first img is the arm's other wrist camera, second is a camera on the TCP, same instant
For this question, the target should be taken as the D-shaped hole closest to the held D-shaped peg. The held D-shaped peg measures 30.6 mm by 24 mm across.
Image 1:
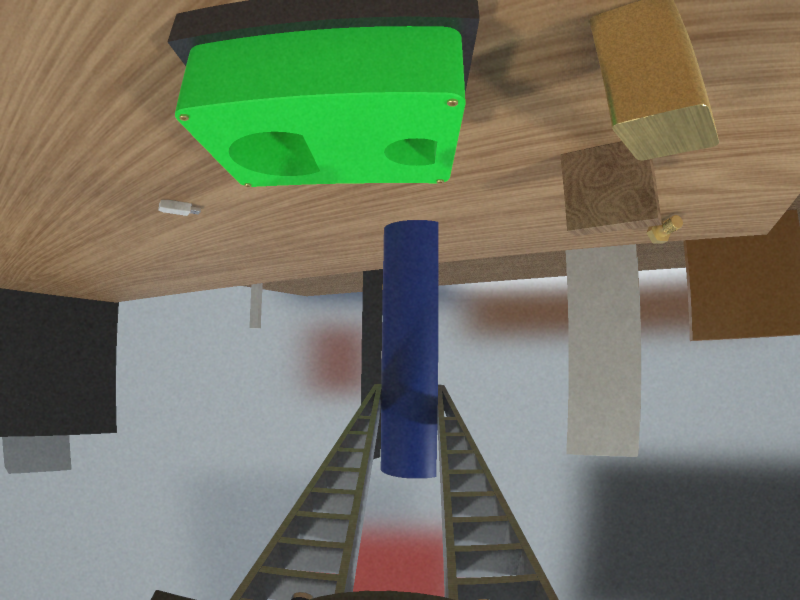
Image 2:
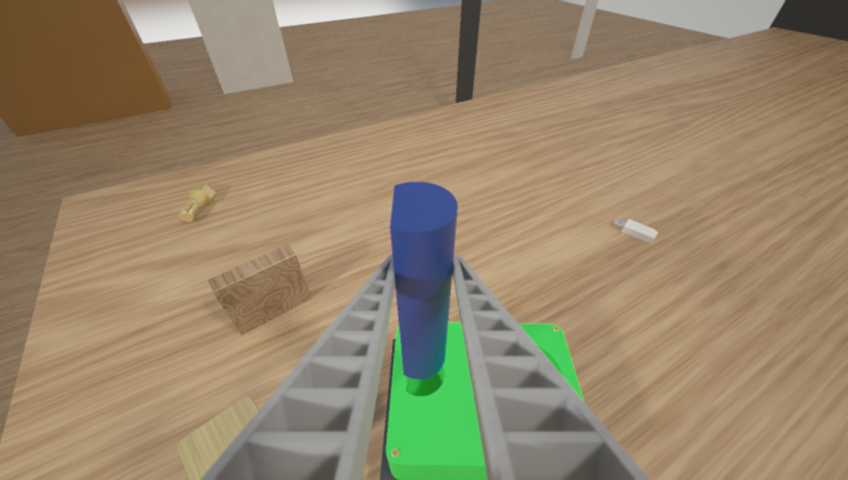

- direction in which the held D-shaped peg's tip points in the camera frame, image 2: [0.00, 0.71, 0.70]

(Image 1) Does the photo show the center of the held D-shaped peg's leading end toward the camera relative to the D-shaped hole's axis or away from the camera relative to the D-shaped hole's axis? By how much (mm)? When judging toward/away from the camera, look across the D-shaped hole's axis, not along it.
10.0 mm toward

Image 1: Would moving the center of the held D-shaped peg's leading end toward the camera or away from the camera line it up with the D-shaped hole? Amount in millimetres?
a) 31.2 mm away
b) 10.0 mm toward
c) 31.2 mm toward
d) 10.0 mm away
d
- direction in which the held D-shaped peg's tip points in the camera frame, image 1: [0.01, -0.99, 0.12]
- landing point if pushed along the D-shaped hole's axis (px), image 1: [417, 144]
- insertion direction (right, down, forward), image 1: [0.01, -0.99, 0.12]
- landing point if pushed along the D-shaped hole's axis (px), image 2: [419, 387]
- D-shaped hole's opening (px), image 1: [416, 152]

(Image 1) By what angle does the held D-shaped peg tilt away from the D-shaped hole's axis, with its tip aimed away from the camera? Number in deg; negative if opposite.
0.0
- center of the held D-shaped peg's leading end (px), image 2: [419, 354]
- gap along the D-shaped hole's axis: 42.8 mm
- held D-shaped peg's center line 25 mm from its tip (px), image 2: [418, 330]
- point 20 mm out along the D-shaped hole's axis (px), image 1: [416, 190]
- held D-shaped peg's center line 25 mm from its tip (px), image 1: [417, 284]

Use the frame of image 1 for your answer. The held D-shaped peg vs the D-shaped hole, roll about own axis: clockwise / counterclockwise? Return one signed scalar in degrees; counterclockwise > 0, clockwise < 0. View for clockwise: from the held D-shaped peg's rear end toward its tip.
1.0
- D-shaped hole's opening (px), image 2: [421, 373]
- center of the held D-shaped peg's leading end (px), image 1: [417, 229]
